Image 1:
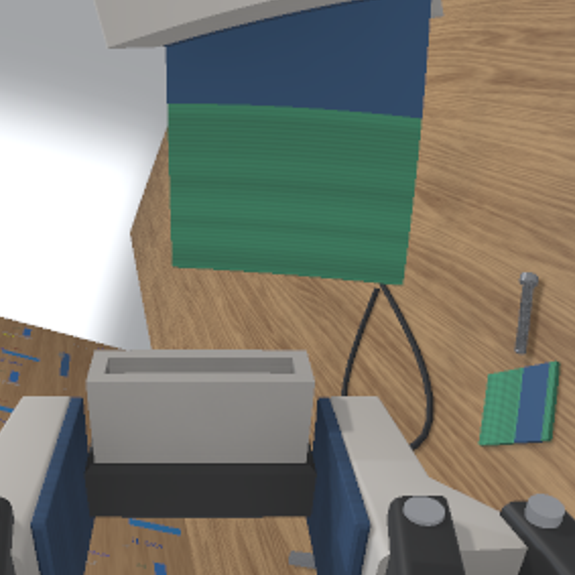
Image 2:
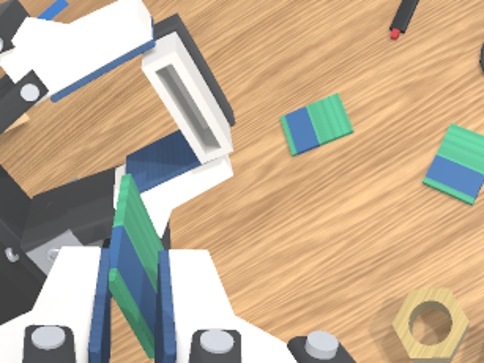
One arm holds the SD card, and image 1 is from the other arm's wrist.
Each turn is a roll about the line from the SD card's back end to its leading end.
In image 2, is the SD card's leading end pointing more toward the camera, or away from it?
Away
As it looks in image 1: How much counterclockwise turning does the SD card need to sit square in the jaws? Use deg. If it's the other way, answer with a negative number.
-21
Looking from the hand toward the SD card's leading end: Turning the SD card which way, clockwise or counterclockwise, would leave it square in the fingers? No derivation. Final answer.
Clockwise
